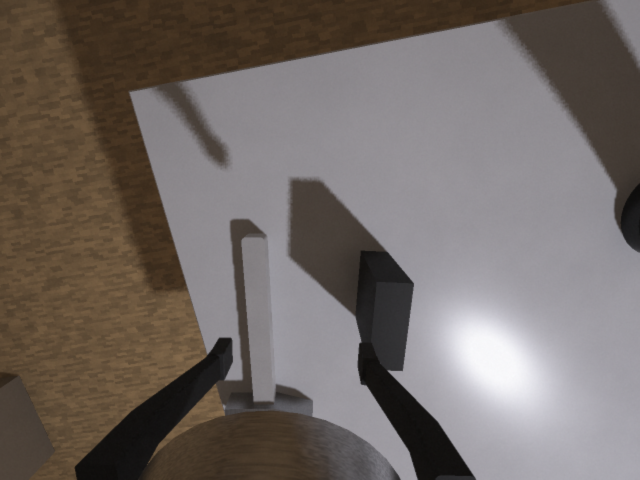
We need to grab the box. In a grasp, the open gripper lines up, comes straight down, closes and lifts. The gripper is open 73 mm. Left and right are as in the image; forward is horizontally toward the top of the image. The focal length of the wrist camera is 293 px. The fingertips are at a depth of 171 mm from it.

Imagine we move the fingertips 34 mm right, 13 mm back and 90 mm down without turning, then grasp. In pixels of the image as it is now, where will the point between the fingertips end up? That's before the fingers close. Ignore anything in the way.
(341, 304)

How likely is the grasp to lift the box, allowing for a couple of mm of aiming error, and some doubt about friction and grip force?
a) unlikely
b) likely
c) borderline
a
